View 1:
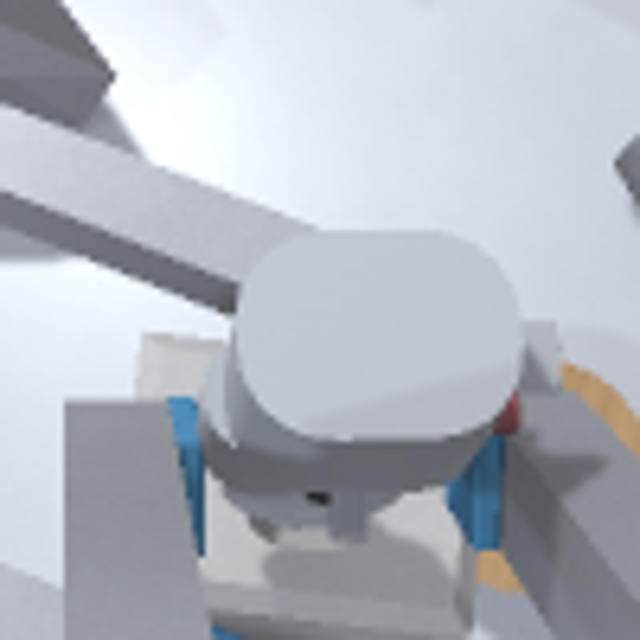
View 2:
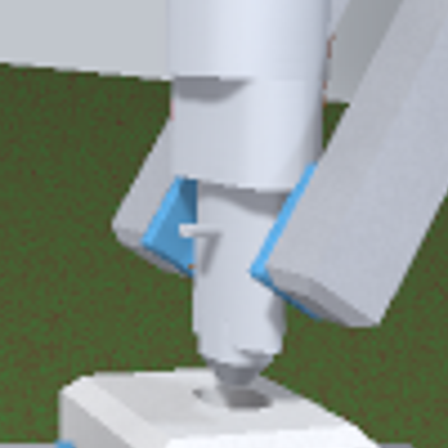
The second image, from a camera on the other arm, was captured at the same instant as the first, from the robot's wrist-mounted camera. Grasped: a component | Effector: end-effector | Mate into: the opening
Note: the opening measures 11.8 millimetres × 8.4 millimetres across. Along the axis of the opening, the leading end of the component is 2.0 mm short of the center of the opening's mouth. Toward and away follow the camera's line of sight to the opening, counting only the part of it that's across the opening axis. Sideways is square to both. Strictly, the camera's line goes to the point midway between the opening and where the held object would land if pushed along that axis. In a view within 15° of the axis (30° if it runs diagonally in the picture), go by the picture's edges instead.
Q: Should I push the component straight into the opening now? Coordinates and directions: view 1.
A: Not yet. Roll the component 8 deg clockwise, as seen from its back end. Then slide it straight in.
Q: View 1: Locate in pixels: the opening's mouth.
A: (305, 505)
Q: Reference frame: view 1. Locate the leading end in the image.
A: (307, 500)
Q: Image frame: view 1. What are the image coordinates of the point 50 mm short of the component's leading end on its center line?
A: (380, 334)
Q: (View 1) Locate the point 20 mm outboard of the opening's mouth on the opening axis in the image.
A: (329, 449)
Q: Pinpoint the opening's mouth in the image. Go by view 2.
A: (233, 397)
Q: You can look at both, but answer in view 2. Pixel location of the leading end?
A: (233, 381)
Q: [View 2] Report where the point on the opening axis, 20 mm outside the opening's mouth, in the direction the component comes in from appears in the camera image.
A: (239, 231)
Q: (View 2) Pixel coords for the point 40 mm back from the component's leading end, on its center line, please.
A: (246, 43)
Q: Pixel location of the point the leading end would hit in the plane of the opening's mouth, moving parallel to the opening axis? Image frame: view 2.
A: (233, 397)
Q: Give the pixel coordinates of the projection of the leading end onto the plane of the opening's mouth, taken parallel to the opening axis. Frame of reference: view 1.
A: (305, 505)
